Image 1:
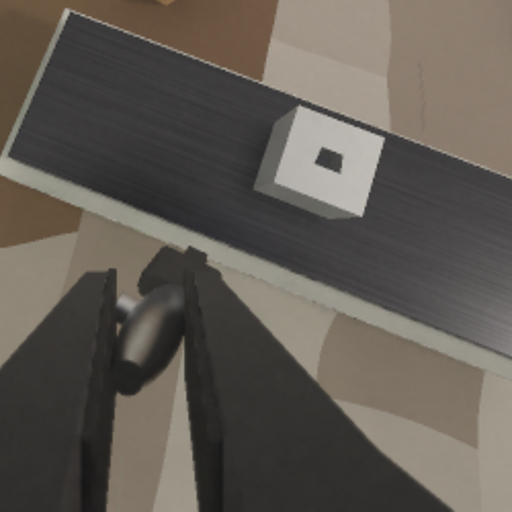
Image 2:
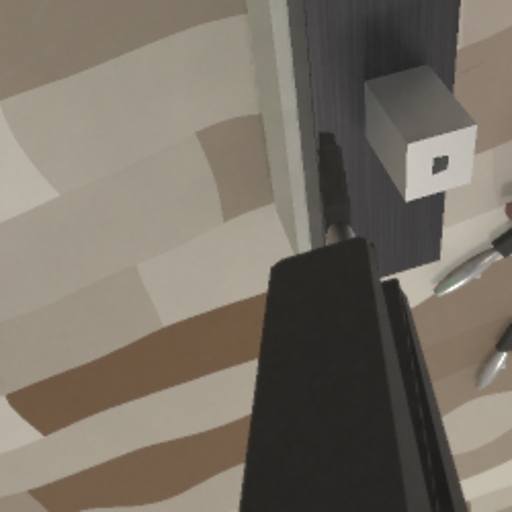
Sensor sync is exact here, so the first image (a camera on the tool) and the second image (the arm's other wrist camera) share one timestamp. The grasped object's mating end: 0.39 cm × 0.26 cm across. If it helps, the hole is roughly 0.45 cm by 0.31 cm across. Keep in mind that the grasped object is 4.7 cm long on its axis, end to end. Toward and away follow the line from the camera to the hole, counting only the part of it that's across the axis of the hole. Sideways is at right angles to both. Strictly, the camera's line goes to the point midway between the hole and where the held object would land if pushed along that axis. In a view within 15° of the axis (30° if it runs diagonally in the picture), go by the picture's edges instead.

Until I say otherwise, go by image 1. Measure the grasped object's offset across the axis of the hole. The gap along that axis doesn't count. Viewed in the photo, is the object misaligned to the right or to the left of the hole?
Left
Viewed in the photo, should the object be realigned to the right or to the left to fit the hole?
Right
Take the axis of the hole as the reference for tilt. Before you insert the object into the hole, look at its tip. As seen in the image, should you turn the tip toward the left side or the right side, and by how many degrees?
The left side, 13 degrees
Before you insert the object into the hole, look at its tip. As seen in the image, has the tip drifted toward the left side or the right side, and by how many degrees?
The right side, 13 degrees
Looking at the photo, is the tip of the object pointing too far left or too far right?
It's pointing too far right.
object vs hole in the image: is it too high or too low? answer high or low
low
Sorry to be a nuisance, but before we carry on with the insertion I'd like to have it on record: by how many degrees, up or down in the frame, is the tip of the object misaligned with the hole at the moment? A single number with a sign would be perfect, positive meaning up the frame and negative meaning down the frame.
+11°
